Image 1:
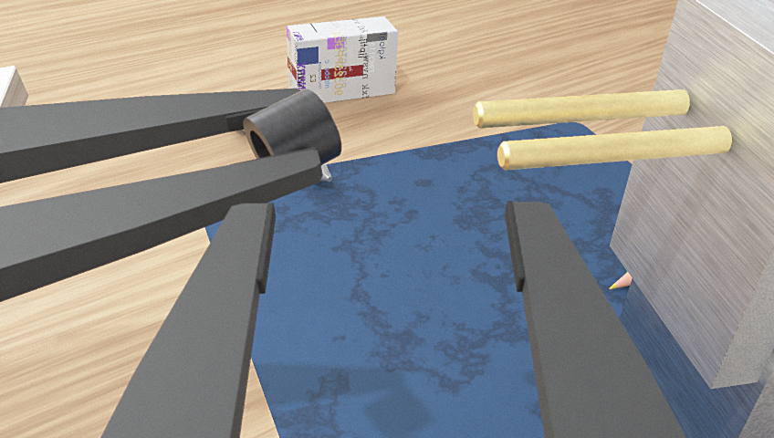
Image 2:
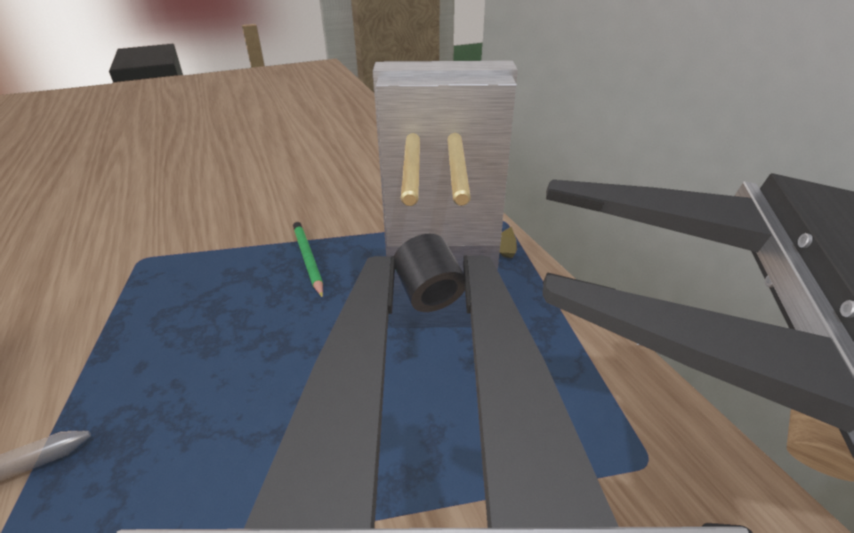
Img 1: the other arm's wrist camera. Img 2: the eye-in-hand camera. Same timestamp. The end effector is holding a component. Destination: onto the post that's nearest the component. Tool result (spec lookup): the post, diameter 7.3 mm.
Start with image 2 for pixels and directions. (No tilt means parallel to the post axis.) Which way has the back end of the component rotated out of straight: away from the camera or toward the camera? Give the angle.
Away from the camera, 13°
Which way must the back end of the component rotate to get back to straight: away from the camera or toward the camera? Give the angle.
Toward the camera, 13°
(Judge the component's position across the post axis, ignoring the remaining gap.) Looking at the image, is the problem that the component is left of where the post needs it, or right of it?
It's right of it.
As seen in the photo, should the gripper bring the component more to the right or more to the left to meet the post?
It should bring it more to the left.
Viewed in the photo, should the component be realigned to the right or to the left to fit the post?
Left
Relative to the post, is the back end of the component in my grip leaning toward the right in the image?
Yes
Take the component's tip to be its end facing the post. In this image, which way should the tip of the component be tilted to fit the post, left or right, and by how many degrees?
Right, 22 degrees
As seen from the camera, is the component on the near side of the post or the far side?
near
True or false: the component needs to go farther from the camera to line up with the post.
True
